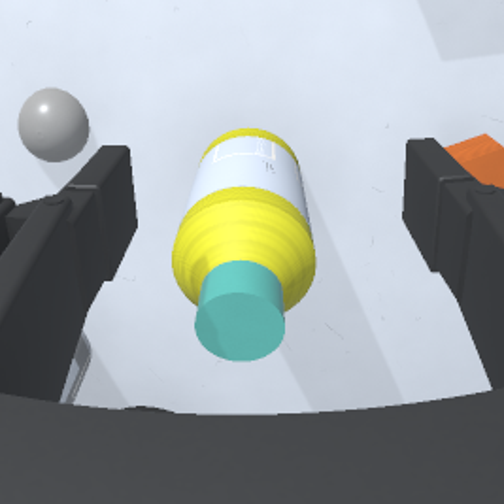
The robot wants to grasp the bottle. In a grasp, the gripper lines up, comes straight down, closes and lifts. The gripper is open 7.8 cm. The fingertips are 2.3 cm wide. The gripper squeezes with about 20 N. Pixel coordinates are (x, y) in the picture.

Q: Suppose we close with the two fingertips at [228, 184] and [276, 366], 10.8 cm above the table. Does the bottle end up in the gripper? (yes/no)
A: yes
